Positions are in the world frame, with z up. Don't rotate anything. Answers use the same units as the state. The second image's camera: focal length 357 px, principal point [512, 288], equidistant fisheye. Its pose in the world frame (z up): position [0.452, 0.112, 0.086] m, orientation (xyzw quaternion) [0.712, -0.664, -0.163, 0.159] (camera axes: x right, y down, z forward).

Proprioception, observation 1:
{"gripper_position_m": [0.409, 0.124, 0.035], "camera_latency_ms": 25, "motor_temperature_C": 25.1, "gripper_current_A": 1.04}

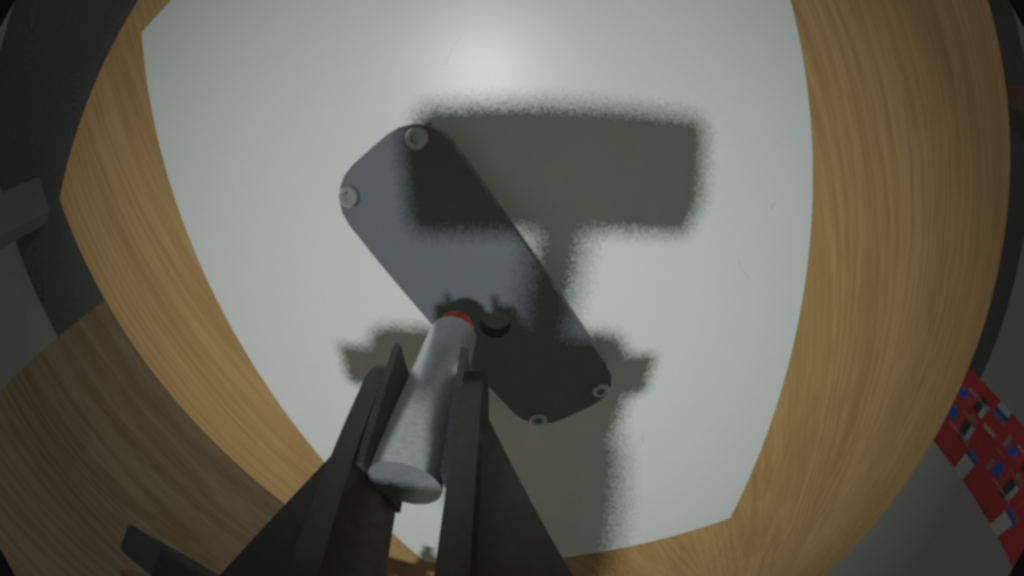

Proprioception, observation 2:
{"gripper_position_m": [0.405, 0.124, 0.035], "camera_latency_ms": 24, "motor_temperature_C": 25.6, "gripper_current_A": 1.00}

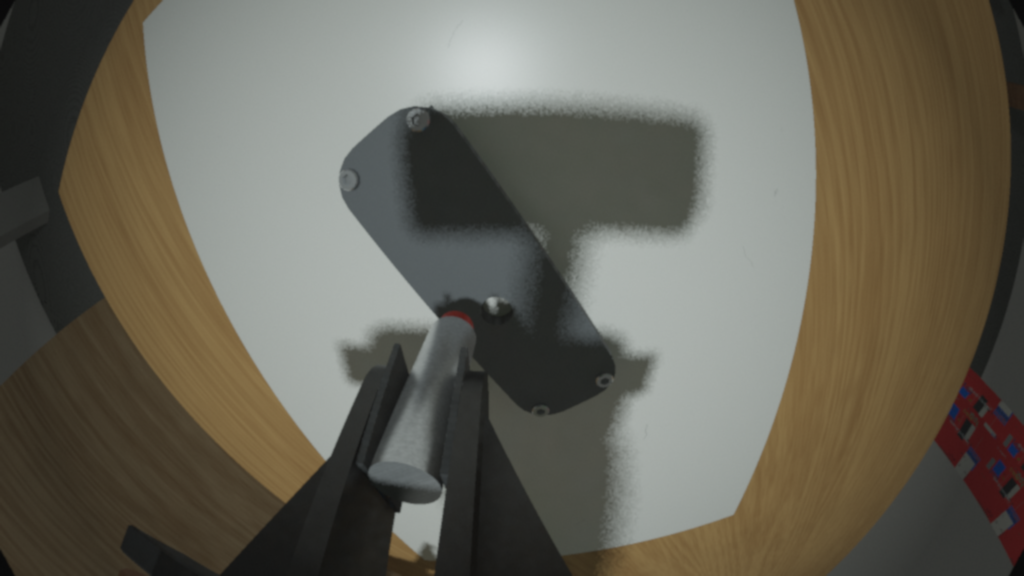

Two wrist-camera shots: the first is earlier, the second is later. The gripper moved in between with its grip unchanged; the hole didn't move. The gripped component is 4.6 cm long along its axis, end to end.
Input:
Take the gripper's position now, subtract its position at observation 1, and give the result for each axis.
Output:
[-0.004, 0.000, 0.000]

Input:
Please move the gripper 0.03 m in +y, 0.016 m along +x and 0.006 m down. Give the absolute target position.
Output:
[0.421, 0.154, 0.029]
